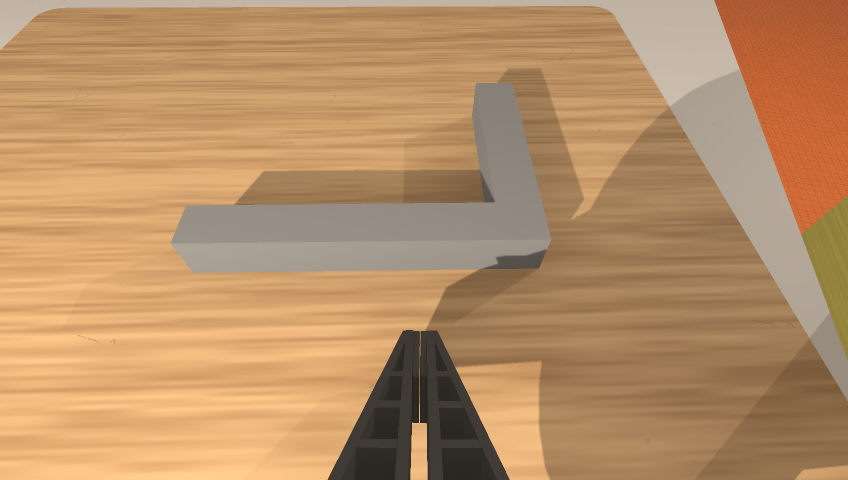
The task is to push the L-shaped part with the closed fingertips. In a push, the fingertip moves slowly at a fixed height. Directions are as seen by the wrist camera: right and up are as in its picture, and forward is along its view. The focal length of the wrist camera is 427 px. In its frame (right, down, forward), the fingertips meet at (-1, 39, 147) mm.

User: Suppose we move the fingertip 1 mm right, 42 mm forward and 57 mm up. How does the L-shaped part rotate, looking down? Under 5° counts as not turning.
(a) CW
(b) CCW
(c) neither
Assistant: c
